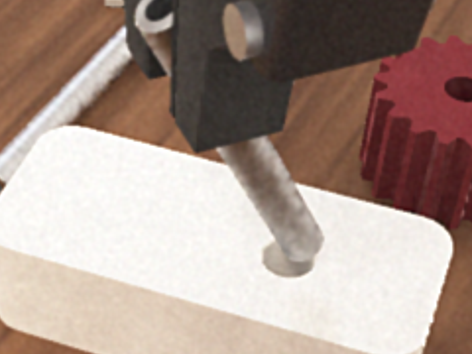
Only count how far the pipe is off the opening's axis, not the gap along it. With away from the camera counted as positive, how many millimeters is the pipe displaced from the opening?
-3 mm
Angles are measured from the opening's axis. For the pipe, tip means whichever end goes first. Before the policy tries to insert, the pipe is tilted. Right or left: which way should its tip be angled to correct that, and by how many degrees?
Left, 23 degrees
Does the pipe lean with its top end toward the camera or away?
toward
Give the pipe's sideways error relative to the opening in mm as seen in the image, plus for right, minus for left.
+2 mm
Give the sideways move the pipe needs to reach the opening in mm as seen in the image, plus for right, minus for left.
-2 mm
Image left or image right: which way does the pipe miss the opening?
Image right
